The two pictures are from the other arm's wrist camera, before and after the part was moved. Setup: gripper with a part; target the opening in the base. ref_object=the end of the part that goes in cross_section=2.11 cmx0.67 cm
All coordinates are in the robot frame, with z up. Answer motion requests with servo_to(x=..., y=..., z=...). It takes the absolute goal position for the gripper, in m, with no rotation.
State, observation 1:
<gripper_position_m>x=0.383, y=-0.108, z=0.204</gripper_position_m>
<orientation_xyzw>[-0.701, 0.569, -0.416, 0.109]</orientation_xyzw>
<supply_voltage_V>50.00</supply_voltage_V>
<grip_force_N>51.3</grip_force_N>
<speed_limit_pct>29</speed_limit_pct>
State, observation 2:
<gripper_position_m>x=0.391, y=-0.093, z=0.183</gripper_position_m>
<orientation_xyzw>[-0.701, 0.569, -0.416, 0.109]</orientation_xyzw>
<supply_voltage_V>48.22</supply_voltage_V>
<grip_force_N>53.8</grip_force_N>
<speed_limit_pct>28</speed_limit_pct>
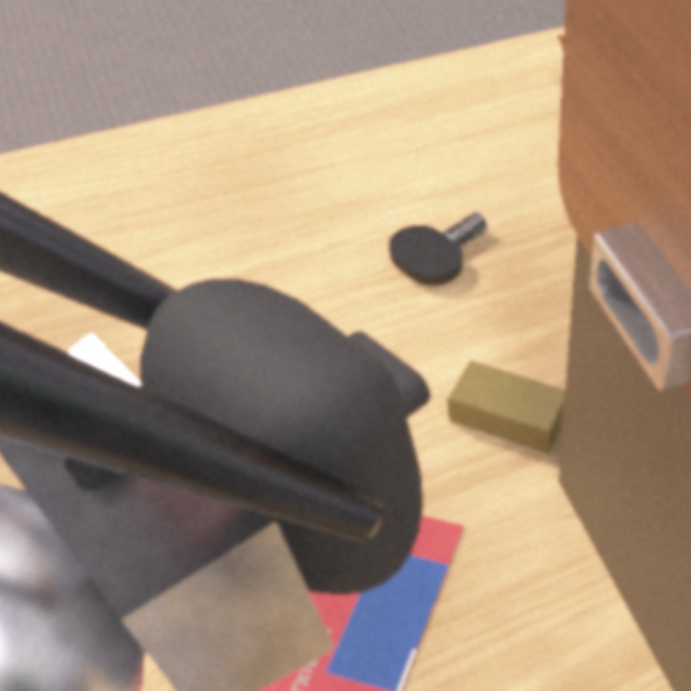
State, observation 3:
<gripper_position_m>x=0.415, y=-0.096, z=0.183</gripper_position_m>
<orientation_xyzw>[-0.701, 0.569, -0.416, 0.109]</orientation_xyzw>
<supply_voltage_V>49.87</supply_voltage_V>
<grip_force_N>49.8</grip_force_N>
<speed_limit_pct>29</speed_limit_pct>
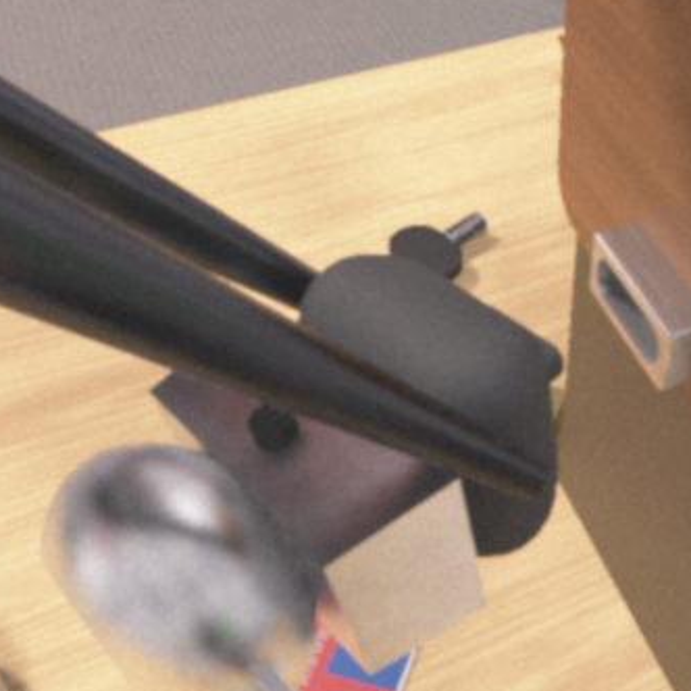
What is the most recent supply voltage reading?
49.87 V
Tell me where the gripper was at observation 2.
x=0.391, y=-0.093, z=0.183
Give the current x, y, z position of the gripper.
x=0.415, y=-0.096, z=0.183
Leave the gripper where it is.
servo_to(x=0.415, y=-0.096, z=0.183)
